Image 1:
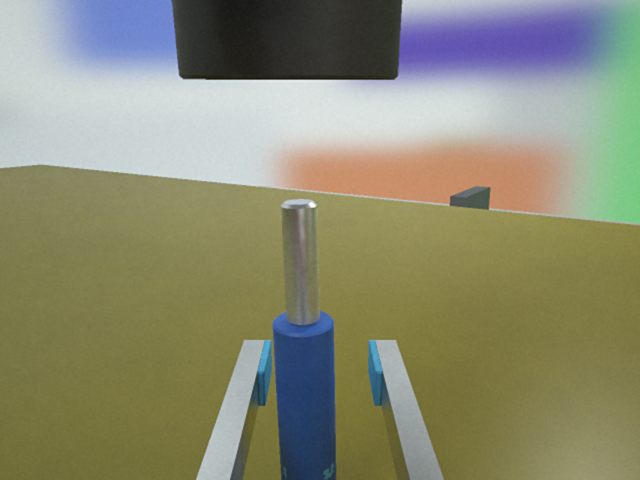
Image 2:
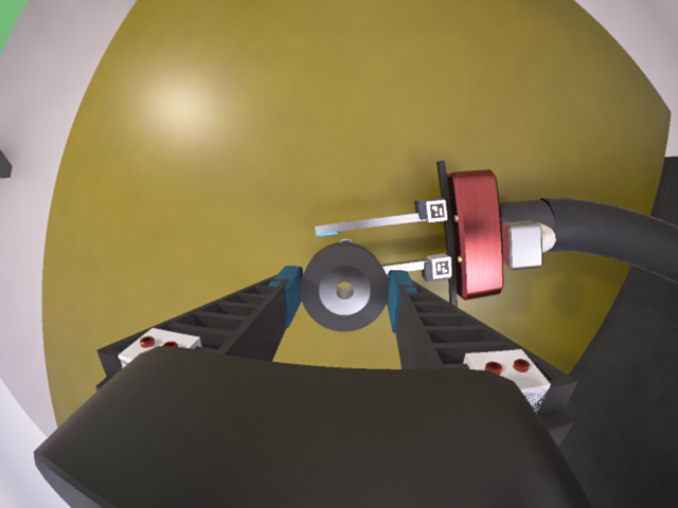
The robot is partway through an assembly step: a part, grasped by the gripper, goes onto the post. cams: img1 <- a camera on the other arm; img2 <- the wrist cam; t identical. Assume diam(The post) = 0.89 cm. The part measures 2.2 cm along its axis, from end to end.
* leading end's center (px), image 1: [290, 79]
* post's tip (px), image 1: [298, 201]
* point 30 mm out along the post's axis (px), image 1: [294, 71]
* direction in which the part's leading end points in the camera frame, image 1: [0.00, 0.94, 0.34]
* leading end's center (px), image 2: [343, 280]
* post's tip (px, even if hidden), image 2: [340, 269]
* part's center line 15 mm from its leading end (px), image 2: [344, 287]
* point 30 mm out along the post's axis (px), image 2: [337, 281]
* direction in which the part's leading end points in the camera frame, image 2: [0.00, -0.14, 0.99]
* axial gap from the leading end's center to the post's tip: 27.9 mm
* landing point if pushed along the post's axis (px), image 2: [346, 269]
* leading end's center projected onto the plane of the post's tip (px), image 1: [294, 204]
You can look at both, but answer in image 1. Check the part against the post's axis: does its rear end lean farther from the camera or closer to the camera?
closer
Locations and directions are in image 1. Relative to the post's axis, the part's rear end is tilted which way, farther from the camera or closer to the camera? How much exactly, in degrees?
4.3 degrees closer
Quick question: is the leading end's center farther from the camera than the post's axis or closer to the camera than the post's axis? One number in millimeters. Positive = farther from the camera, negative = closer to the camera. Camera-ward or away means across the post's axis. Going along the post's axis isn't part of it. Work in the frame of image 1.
-3.7
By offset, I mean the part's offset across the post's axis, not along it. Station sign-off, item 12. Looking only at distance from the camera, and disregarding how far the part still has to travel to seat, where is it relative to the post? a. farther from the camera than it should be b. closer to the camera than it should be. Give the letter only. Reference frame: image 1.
b
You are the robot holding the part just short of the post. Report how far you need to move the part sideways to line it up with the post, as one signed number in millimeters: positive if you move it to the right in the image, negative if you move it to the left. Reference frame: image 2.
-3.8 mm
